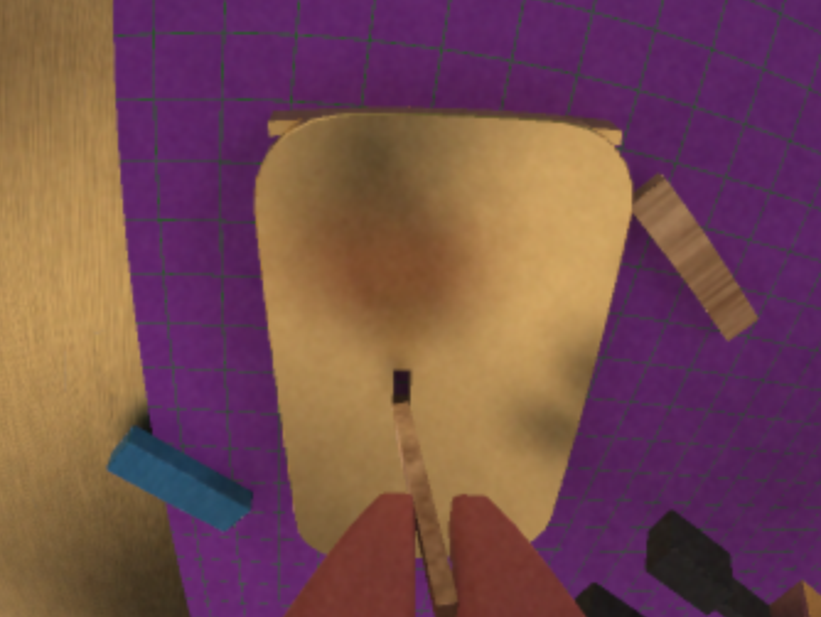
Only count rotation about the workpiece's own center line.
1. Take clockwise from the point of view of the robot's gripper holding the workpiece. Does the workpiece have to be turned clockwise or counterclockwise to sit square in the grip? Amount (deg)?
6.1° clockwise

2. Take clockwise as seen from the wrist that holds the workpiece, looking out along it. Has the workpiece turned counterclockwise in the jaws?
yes
